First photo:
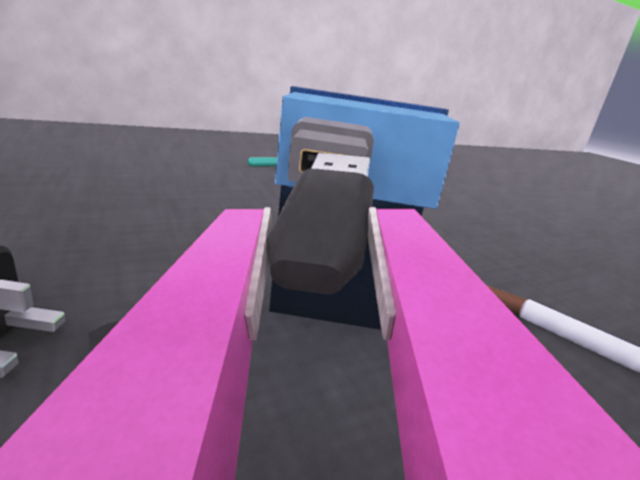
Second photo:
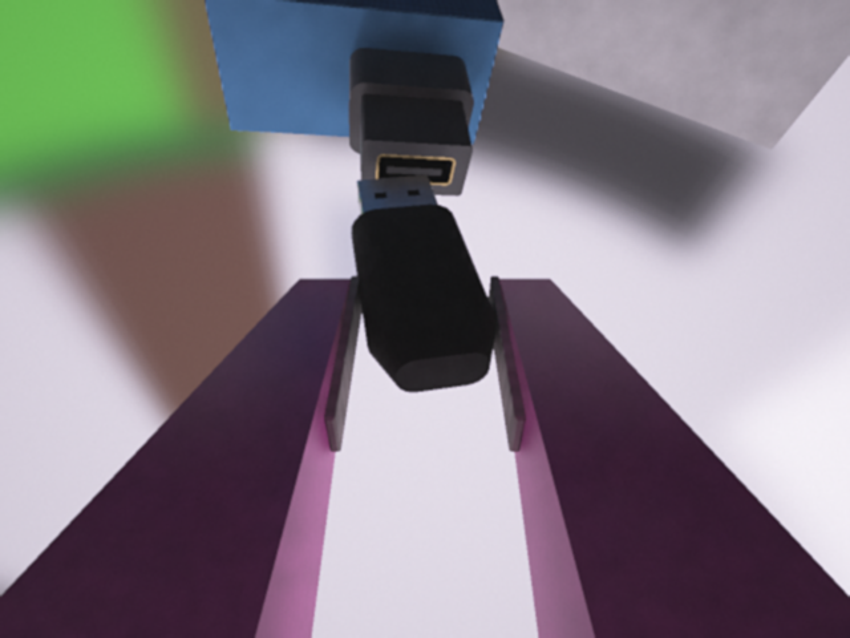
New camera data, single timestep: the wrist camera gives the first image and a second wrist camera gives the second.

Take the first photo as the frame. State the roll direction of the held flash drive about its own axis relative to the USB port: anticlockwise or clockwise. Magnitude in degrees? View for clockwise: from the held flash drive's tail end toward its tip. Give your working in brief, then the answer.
Across its tip, its midline runs from [318, 161] to [369, 166]
Matched to the USB port, that would run from [318, 159] to [368, 168]
So it's rolled about 5° anticlockwise
Answer: 5° anticlockwise

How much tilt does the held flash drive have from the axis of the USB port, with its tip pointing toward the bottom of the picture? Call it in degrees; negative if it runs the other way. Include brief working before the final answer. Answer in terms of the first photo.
Tip at [343, 163]
30 mm back along its center line: [319, 235]
If it were straight, that would be at [337, 203]
The difference has a component of 33.6 px toward the bottom of the picture
At about 5.59 px/mm, that's 33.6 / 5.59 = 6.0 mm
Its tail end leans asin(6.0 / 30) = 12° that way, so its tip points toward the top of the picture
Answer: -12

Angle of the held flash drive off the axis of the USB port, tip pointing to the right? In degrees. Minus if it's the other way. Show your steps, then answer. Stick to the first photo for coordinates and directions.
Tip at [343, 163]
30 mm back along its center line: [319, 235]
If it were straight, that would be at [337, 203]
The difference has a component of 18.0 px to the left
At about 5.95 px/mm, that's 18.0 / 5.95 = 3.0 mm
Its tail end leans asin(3.0 / 30) = 6° that way, so its tip points to the right
Answer: 6

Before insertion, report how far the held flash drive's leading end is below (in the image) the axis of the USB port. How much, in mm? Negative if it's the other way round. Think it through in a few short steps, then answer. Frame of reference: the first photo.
Tip at [343, 163], USB port at [326, 164]
Gap along the axis ≈ 3.3 mm
Pushed straight in, it lands at [343, 161]
Its miss has a component of 3.8 px toward the top of the picture
Scale that way ≈ 4.1 px/mm
Offset = 3.8 / 4.1 = 0.9 mm
Answer: -0.9
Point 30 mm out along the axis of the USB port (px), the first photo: [314, 202]
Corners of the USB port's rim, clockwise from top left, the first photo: [302, 149], [354, 157], [350, 178], [300, 170]
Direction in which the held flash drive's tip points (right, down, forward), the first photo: [0.18, -0.57, 0.80]
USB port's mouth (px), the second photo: [415, 170]
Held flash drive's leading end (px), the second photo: [392, 188]
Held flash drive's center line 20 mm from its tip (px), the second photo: [412, 259]
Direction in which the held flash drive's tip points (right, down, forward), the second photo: [-0.18, -0.68, 0.71]
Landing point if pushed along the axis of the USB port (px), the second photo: [391, 175]

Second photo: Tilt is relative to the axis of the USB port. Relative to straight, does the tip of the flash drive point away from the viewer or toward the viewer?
away

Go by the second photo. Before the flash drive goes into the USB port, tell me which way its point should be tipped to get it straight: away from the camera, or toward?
Toward

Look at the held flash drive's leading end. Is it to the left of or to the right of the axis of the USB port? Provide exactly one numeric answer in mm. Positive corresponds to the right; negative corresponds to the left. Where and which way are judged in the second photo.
-4.2

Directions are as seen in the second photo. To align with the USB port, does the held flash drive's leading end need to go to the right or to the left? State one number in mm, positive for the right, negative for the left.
4.2
